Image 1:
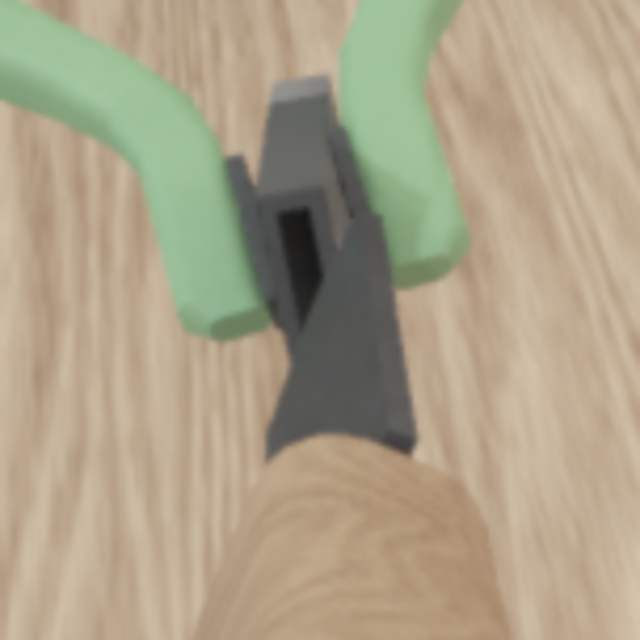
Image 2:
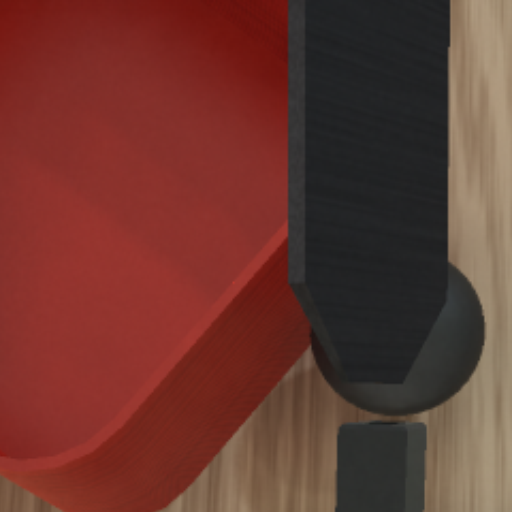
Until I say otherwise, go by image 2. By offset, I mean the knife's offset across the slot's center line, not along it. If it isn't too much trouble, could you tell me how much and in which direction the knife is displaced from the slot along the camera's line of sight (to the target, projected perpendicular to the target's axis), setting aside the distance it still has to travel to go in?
3.3 mm toward the camera

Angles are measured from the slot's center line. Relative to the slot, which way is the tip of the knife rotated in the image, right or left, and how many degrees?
Right, 2 degrees

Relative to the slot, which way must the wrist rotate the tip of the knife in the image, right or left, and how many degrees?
Left, 2 degrees

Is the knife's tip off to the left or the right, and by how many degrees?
The right, 2°

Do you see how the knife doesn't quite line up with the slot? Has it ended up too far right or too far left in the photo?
It's ended up too far left.

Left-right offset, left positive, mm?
1.4 mm

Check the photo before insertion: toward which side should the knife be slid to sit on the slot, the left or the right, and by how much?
The right, 1.4 mm
